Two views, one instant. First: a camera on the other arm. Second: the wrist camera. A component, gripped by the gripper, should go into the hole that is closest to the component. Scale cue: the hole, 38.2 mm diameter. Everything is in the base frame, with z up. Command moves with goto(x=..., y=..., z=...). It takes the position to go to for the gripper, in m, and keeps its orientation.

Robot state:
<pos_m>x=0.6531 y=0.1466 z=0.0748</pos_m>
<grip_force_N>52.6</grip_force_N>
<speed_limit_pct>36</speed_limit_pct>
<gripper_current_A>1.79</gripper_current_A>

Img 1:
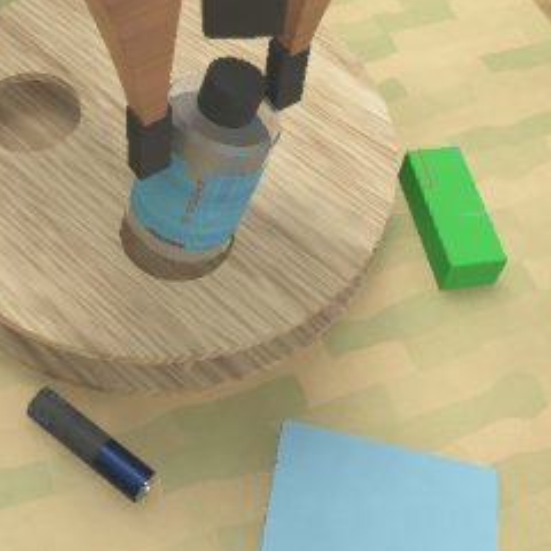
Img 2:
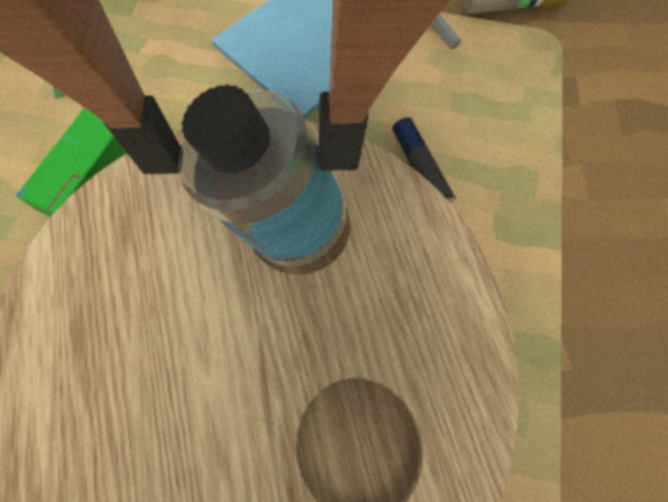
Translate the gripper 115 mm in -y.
goto(x=0.6531, y=0.0316, z=0.0748)
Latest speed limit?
36%
